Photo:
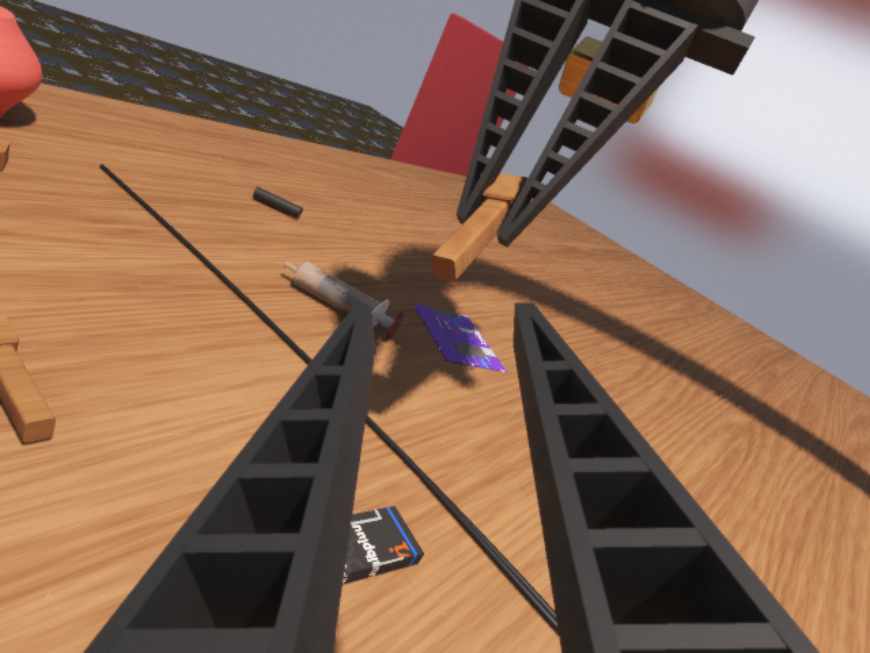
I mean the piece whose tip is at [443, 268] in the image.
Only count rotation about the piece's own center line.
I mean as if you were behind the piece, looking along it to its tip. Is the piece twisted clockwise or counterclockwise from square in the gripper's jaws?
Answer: clockwise
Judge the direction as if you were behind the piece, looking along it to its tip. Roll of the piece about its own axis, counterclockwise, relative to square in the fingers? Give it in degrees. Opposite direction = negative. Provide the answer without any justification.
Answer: -17
